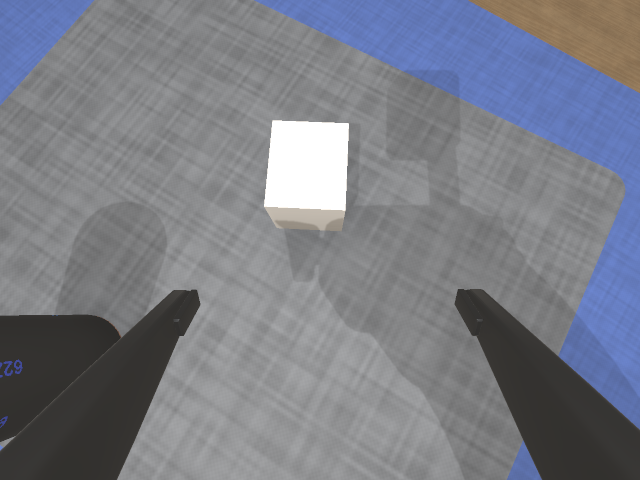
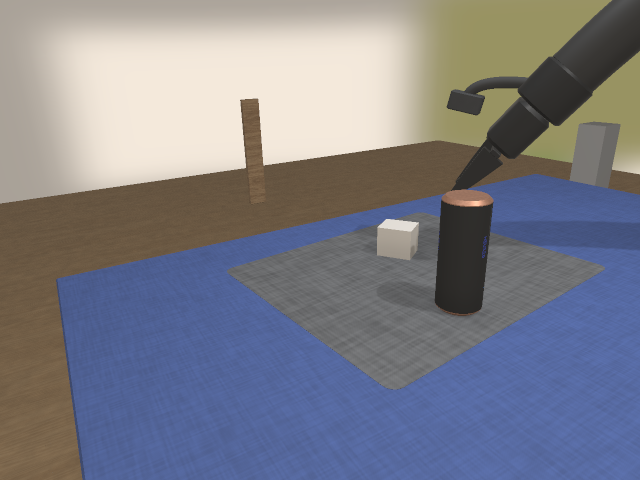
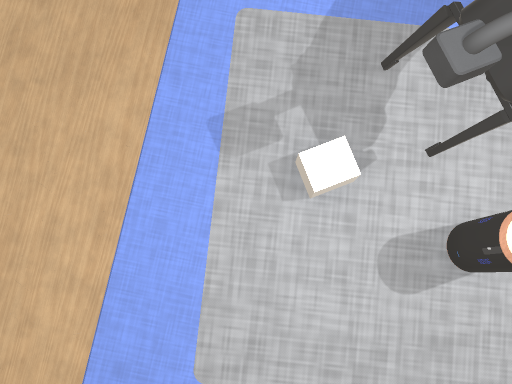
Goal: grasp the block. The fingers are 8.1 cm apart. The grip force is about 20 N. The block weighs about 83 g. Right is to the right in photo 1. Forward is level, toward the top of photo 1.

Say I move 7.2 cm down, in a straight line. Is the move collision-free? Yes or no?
Yes

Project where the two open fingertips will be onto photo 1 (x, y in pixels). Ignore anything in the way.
[250, 303] and [402, 302]
